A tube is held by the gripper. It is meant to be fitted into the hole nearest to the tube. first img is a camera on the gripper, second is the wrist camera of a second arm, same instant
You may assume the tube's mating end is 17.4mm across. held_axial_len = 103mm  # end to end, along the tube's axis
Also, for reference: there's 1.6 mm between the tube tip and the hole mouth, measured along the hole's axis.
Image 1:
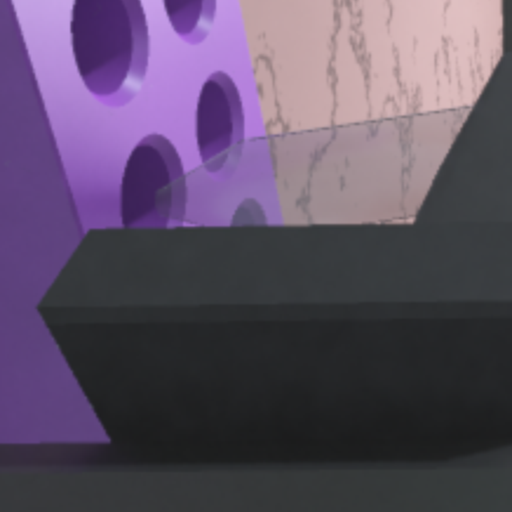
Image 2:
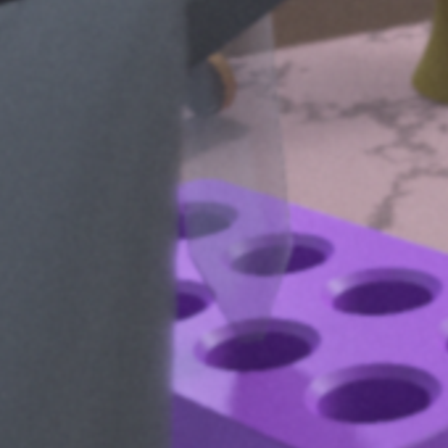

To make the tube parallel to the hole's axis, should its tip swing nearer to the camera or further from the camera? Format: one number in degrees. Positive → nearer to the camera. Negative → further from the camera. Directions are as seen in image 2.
-7
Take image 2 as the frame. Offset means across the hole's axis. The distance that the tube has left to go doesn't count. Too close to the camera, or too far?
Too close.
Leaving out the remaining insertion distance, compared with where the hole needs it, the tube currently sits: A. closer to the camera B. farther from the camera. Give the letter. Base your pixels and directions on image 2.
A
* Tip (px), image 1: [161, 203]
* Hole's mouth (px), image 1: [155, 198]
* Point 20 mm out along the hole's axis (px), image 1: [271, 195]
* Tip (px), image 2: [250, 338]
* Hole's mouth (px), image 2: [257, 344]
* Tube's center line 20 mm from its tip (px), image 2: [237, 223]
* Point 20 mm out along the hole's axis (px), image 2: [246, 234]
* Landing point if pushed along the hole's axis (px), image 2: [251, 347]
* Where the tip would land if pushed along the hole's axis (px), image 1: [151, 203]
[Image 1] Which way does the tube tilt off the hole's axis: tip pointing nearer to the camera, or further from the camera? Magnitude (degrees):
1 deg nearer
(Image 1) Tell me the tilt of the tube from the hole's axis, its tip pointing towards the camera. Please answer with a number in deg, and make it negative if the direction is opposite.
1
